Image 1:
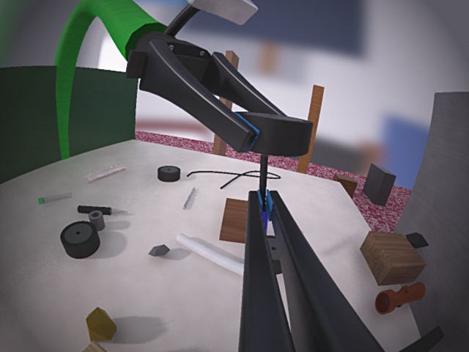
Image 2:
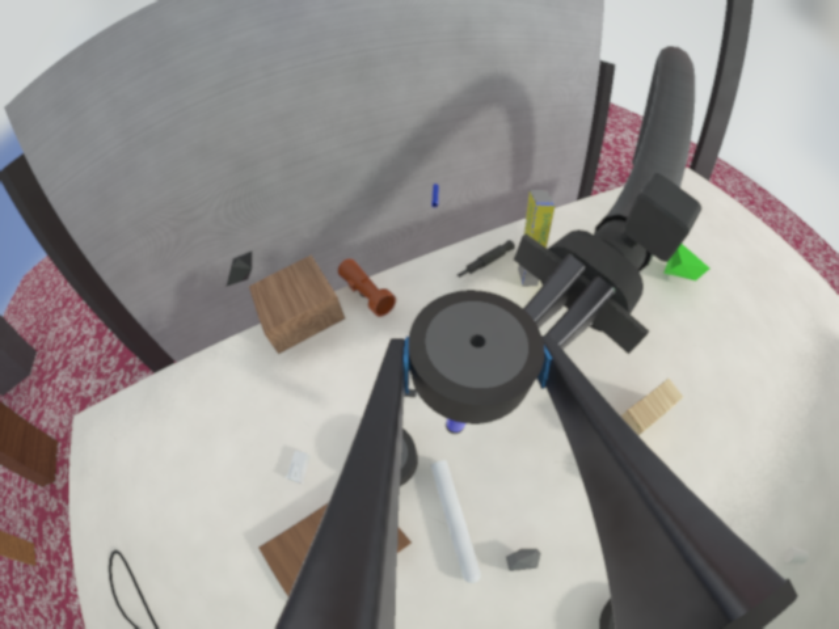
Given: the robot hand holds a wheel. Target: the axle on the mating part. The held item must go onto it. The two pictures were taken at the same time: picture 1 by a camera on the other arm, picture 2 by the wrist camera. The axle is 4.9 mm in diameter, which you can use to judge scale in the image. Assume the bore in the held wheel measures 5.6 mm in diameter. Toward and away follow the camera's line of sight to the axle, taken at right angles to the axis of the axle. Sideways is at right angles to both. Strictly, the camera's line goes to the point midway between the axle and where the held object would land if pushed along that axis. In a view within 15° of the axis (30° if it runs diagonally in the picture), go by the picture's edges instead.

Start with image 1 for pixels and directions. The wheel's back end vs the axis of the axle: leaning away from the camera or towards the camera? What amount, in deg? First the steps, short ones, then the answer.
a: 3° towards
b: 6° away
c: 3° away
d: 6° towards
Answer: If it were straight, the wheel would be seen about 81° from end-on
It's seen about 78° from end-on
Its back end leans 81 - 78 = 3° towards the camera, so its leading end points away from the camera
=> a
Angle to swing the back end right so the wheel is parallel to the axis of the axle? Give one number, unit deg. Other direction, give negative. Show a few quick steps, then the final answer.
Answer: Leading end at (270, 145)
10 mm back along its center line: (272, 129)
If it were straight, that would be at (270, 128)
The difference has a component of 1.5 px right
At about 1.68 px/mm, that's 1.5 / 1.68 = 0.9 mm
Its back end leans asin(0.9 / 10) = 5° that way, so its leading end points left
=> -5
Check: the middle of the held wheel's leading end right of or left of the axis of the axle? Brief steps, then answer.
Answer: Leading end at (270, 145), axle at (264, 155)
Gap along the axis ≈ 6.7 mm
Pushed straight on, it lands at (269, 156)
Its miss has a component of 5.3 px right
Scale that way ≈ 1.61 px/mm
Offset = 5.3 / 1.61 = 3.3 mm
=> Right
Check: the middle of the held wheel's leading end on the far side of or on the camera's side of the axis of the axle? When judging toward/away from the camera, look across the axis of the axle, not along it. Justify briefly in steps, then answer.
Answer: Image 1: leading end at (270, 145), axle at (264, 155)
Image 2: leading end at (471, 367), axle at (469, 383)
Let g be the gap along the axis, d the offset away from image 1's camera, and s the offset to the right in image 1
s ≈ 3.3 mm
In image 1 it looks 6.0 mm out along the axis: 0.98 g + 0.22 d = 6.0
In image 2 it looks 6.1 mm out along the axis: 0.38 g - 0.74 d + 0.56 s = 6.1
Solving: g = 6.6 mm, d = -2.3 mm
=> Camera's side
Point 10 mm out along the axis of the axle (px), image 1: (264, 139)
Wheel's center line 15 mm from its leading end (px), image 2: (476, 345)
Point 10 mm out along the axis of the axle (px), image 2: (472, 373)
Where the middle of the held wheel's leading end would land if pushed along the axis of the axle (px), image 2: (469, 373)
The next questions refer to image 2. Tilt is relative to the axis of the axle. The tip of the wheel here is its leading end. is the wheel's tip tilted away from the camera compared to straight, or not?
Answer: no
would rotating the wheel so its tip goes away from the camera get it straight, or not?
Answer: yes
